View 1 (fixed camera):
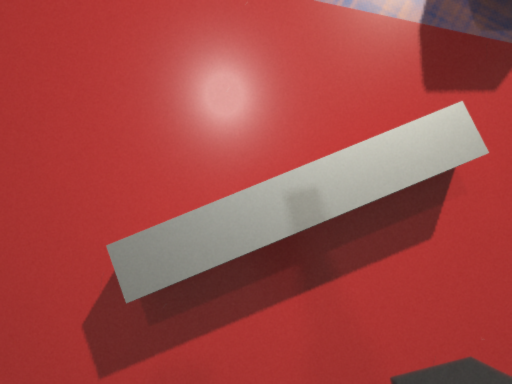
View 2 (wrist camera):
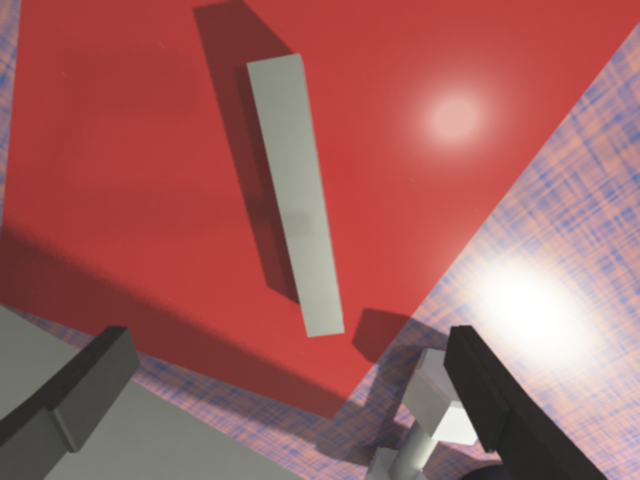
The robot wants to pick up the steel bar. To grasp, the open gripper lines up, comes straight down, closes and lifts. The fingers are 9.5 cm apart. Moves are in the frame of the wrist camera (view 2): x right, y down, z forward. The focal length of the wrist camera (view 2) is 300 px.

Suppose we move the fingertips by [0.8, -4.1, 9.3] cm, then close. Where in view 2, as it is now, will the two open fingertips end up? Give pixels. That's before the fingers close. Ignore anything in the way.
[241, 225] and [395, 224]

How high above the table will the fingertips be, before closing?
3.7 cm

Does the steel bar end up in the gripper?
No.
